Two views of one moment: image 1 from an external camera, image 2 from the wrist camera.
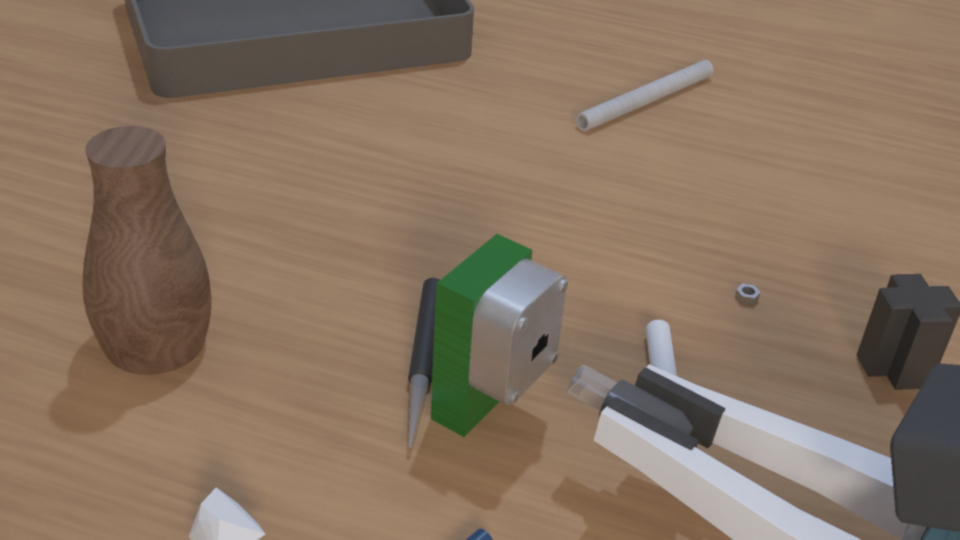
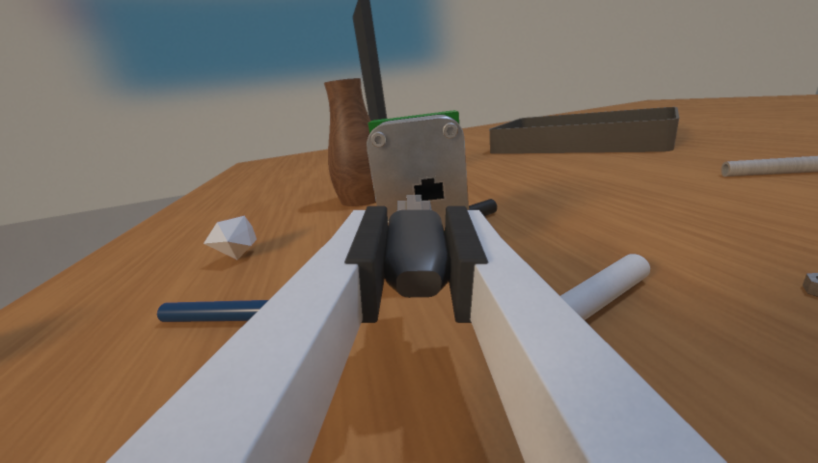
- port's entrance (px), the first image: (539, 347)
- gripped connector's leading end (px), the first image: (575, 378)
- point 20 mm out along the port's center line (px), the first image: (584, 369)
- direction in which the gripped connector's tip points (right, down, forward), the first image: [-0.83, -0.44, 0.35]
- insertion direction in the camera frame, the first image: [-0.82, -0.39, 0.42]
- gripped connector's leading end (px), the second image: (413, 208)
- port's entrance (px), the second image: (429, 192)
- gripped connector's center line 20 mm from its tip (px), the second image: (415, 233)
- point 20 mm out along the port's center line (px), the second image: (430, 206)
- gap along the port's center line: 0.020 m
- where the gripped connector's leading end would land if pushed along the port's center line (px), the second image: (414, 194)
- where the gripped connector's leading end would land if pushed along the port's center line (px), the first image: (531, 356)
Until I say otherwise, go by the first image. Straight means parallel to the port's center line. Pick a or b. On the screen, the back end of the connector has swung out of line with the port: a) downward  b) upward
a
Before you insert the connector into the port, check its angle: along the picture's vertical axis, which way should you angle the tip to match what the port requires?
Down
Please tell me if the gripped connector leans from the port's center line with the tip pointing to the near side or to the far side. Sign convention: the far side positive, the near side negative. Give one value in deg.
-5
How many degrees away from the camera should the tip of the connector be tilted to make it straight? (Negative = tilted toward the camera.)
5°
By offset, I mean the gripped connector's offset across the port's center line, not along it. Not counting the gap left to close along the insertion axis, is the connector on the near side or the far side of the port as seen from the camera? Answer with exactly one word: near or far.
near
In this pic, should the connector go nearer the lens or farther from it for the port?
Farther
